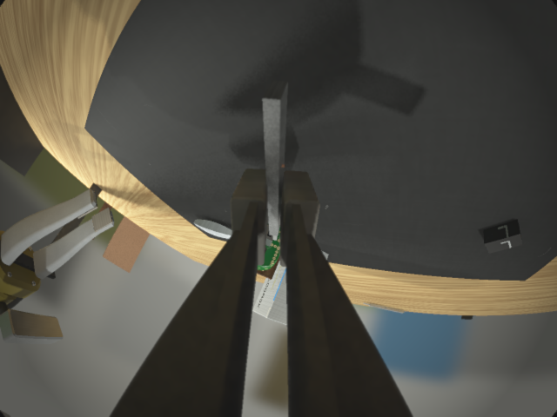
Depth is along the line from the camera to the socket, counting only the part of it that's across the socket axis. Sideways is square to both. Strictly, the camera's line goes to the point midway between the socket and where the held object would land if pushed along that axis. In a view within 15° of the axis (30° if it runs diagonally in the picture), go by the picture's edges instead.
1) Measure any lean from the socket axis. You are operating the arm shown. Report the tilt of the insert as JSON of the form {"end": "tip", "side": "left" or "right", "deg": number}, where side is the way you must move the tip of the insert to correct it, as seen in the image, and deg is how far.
{"end": "tip", "side": "left", "deg": 10}

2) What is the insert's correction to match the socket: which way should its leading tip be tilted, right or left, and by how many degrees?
Left, 10 degrees

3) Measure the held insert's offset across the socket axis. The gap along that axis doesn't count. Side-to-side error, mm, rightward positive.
3.7 mm

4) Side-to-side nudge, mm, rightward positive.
-3.7 mm

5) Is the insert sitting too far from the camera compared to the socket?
No

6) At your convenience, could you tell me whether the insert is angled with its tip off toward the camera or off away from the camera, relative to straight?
Toward

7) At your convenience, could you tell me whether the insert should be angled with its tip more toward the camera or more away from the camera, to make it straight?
Away

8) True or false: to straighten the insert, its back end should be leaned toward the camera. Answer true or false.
true
